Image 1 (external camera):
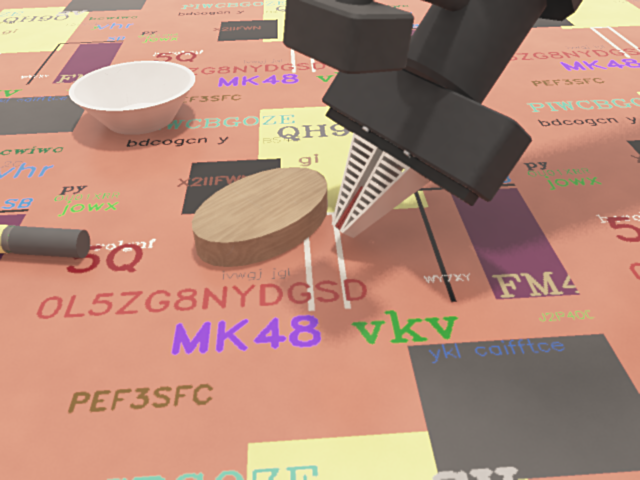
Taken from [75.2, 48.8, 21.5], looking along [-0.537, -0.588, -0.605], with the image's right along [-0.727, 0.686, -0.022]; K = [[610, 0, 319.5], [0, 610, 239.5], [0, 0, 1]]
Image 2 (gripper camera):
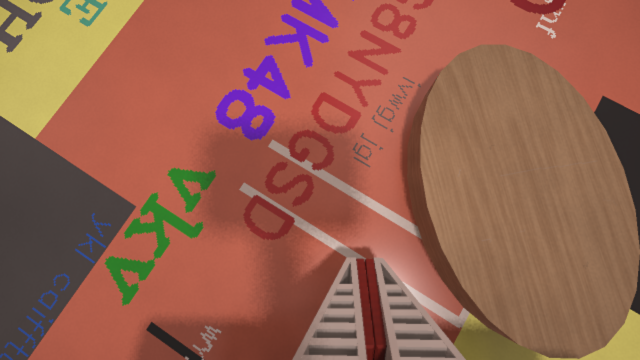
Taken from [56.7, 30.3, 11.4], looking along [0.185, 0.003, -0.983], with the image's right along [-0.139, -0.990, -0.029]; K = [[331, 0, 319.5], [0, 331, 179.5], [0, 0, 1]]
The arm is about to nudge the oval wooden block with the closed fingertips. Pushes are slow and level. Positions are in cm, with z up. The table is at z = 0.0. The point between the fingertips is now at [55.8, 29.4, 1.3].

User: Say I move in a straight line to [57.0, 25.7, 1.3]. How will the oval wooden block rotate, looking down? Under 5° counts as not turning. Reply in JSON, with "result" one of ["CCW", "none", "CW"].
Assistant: {"result": "none"}

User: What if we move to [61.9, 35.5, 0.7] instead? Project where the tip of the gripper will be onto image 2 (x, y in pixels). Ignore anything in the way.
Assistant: [158, 112]

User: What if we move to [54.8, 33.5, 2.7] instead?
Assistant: [213, 336]

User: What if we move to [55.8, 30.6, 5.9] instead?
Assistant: [318, 306]
